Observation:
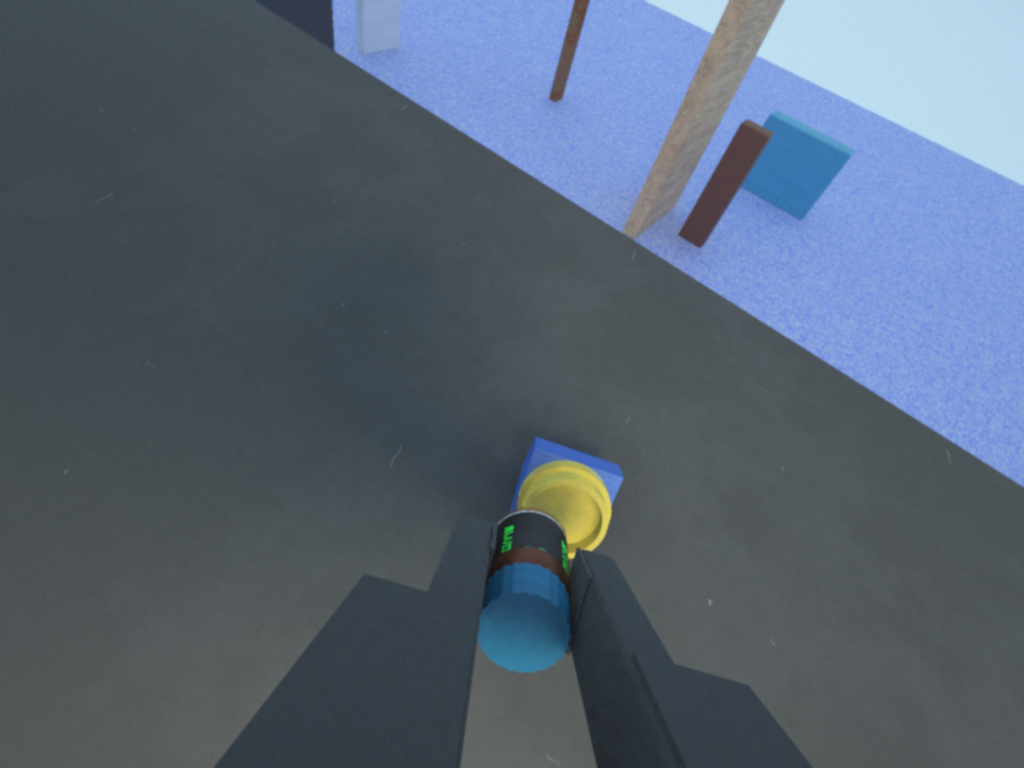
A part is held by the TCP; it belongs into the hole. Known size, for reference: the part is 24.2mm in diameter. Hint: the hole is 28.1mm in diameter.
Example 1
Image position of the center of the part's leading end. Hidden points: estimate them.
x=529, y=537

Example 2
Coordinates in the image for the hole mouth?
x=564, y=520

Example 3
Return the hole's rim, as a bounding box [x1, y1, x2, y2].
[526, 485, 602, 553]

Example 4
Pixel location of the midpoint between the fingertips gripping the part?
x=527, y=568

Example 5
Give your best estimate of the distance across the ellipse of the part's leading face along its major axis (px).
62 px

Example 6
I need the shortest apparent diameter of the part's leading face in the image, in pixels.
55 px

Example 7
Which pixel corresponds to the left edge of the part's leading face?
x=498, y=537

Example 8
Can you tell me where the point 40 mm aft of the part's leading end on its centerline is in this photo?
x=523, y=624

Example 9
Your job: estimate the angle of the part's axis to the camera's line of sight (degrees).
31°

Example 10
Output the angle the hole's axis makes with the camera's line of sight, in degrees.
29°

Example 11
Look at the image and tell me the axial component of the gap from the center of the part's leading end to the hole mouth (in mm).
24.8 mm

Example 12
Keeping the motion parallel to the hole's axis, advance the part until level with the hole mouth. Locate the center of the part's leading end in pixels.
x=531, y=502

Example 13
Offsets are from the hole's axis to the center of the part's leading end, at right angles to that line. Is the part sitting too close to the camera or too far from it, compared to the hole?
Too close

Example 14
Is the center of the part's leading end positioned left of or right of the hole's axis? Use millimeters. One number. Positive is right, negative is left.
-12.1

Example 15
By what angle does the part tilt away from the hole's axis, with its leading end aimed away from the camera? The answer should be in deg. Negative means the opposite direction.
0
